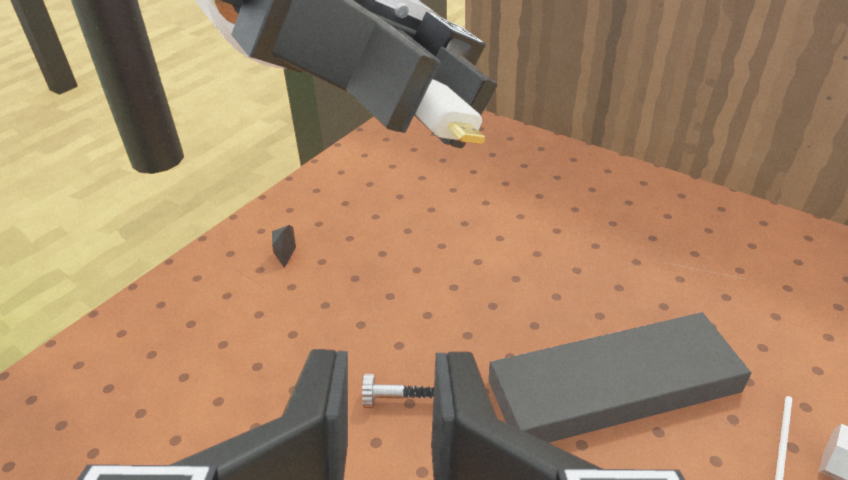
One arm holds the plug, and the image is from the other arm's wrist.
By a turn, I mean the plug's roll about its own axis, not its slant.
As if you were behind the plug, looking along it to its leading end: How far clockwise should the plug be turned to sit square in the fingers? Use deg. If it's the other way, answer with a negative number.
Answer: -7

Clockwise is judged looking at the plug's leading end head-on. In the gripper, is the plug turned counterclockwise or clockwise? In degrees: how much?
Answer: counterclockwise, 7°
